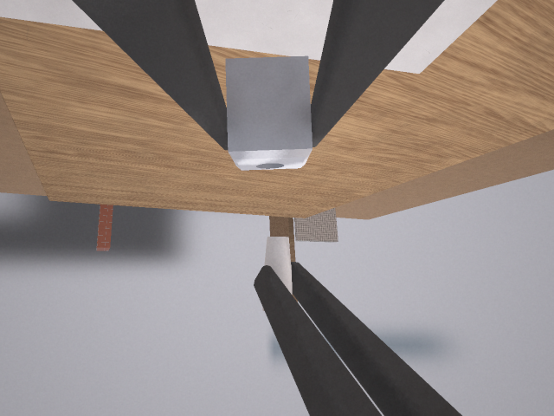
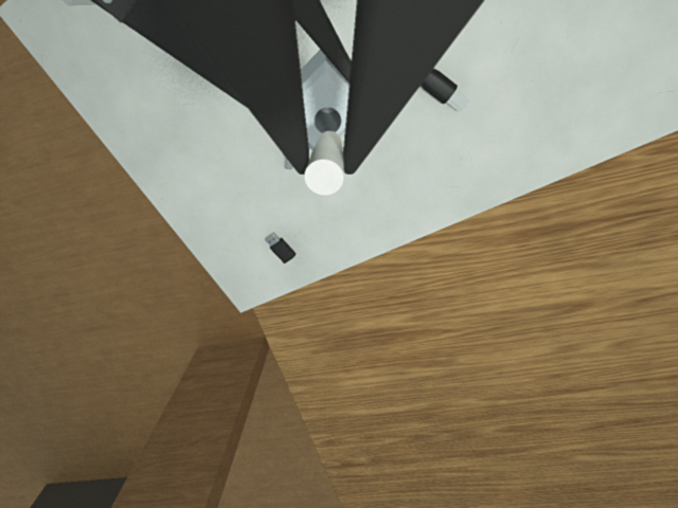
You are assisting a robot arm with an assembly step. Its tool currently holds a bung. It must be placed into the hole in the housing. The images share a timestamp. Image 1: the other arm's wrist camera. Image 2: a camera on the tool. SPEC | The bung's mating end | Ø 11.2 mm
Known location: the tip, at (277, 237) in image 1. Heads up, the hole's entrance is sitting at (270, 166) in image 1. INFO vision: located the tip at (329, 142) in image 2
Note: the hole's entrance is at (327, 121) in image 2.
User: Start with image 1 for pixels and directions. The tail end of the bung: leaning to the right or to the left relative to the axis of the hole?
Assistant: left
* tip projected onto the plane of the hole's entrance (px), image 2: (329, 115)
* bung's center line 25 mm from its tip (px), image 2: (324, 172)
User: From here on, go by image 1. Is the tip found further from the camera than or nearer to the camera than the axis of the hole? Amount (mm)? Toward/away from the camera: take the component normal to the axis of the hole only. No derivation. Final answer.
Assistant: nearer, 1.3 mm
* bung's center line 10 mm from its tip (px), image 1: (277, 262)
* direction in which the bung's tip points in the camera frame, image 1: [0.01, -0.99, 0.12]
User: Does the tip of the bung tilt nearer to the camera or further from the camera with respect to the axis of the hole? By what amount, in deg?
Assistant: further, 3 degrees
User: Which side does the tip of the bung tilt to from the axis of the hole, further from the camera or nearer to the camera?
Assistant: further
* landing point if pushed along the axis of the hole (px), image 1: (275, 165)
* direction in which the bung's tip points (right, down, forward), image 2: [0.05, -0.60, 0.80]
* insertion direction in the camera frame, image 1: [-0.04, -1.00, 0.07]
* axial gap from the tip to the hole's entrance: 29.3 mm
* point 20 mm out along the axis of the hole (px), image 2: (328, 139)
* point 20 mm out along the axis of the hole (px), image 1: (272, 214)
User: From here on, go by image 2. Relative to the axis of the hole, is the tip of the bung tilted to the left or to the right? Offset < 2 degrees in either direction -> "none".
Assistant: right
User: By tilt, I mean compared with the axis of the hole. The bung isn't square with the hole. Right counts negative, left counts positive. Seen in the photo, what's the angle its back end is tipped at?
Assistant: 4°
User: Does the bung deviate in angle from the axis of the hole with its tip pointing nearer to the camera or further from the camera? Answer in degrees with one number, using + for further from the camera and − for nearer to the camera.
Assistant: +1
